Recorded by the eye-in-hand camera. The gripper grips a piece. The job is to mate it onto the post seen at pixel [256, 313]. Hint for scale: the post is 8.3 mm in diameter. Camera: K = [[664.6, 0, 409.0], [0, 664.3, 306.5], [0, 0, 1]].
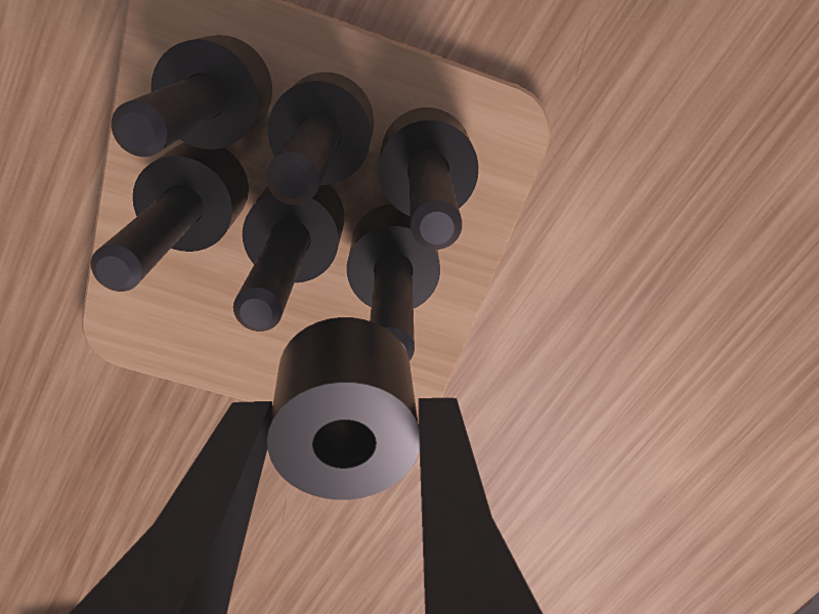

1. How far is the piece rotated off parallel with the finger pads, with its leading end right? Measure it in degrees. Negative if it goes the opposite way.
-4

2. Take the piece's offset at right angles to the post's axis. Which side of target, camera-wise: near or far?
Far.

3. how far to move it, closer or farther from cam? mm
closer, 1.4 mm

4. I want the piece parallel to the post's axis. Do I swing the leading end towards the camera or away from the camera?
away

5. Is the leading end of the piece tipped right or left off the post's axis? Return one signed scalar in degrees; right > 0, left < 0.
-5

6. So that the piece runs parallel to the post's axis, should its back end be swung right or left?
left

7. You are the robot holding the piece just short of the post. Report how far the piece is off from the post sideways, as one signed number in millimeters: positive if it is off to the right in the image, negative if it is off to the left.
+16.6 mm
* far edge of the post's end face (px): (252, 327)
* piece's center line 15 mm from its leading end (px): (344, 434)
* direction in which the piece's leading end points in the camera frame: [-0.08, -0.49, 0.87]
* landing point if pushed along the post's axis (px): (348, 347)
